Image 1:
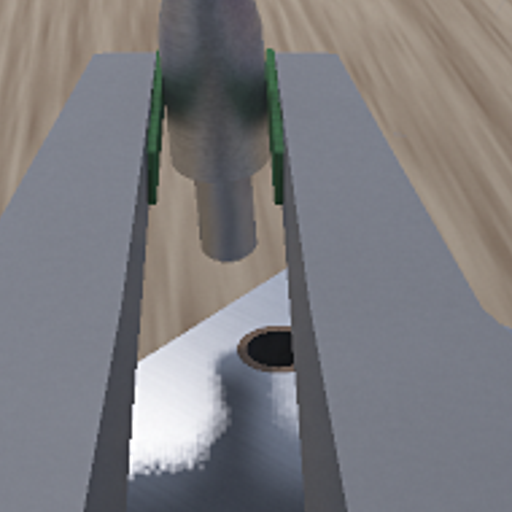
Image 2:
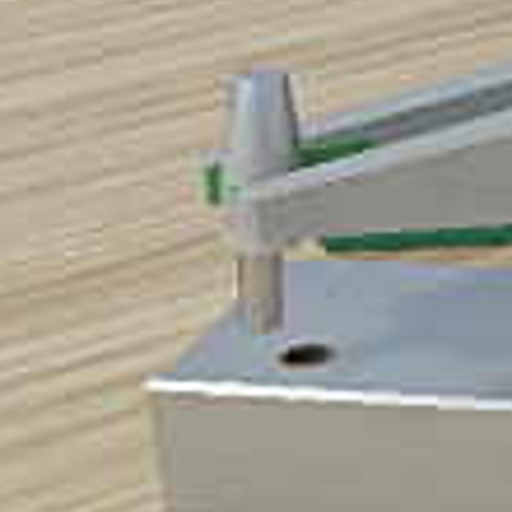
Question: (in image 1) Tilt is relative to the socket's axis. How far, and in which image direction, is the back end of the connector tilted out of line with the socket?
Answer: 2.6° to the left
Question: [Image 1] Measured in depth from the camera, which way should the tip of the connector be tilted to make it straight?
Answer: Toward the camera
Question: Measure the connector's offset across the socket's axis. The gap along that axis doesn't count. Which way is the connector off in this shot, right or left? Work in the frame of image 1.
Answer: It's off to the left.
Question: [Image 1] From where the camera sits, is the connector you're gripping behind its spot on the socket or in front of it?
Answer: Behind
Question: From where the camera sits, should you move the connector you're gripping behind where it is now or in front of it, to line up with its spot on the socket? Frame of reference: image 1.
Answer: In front
